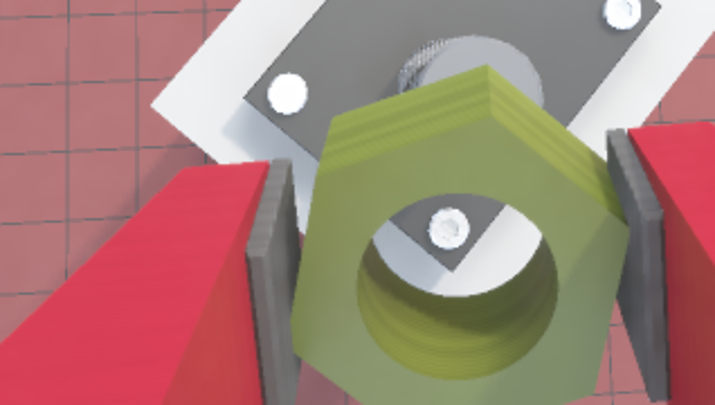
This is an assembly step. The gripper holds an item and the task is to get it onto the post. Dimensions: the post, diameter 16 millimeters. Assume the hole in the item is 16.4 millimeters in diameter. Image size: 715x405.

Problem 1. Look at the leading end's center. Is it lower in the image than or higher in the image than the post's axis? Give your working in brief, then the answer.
Leading end at (457, 214), post at (479, 101)
Gap along the axis ≈ 30.8 mm
Pushed straight on, it lands at (436, 178)
Its miss has a component of 76.5 px toward the bottom of the picture
Scale that way ≈ 8.54 px/mm
Offset = 76.5 / 8.54 = 9.0 mm
Final answer: lower

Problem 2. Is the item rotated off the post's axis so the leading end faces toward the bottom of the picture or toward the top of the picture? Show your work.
Leading end at (457, 214)
10 mm back along its center line: (457, 266)
If it were straight, that would be at (466, 230)
The difference has a component of 36.6 px toward the bottom of the picture
At about 12.29 px/mm, that's 36.6 / 12.29 = 3.0 mm
Its tail end leans asin(3.0 / 10) = 17° that way, so its leading end points toward the top of the picture
Final answer: up

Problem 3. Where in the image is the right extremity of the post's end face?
(539, 101)

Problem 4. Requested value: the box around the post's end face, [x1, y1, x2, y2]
[419, 40, 539, 162]

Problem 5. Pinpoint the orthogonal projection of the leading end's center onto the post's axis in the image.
(512, 115)
